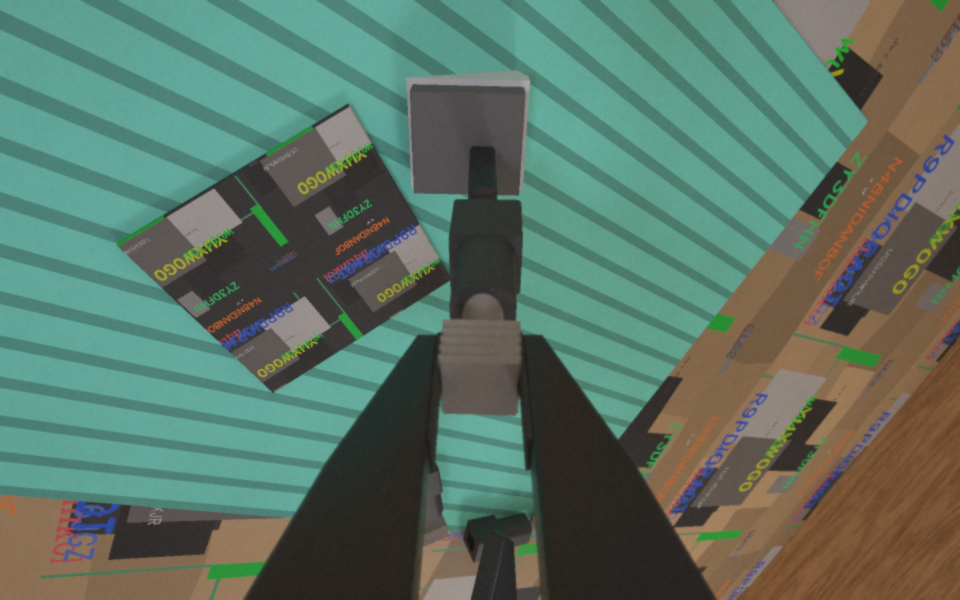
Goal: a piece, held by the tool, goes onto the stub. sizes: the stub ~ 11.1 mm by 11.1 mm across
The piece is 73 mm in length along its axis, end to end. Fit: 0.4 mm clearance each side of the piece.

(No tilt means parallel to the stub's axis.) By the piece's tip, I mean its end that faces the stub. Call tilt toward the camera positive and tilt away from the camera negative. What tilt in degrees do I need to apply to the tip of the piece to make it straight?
-6°
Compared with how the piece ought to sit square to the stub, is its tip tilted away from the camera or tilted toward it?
Toward it
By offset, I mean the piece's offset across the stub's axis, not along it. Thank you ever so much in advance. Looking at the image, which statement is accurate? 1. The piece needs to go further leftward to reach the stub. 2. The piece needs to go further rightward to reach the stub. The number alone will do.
1
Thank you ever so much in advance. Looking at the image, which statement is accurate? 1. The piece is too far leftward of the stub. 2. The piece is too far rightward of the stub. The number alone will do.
2
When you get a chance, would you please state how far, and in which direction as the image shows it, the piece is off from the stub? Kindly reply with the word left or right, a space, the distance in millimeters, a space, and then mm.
right 1.5 mm
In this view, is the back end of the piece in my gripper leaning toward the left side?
Yes
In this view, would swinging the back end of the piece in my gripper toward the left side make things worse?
Yes
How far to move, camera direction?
1.4 mm away from the camera.
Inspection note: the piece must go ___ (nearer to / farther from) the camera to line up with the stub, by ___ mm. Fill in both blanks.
Farther from, 1.4 mm
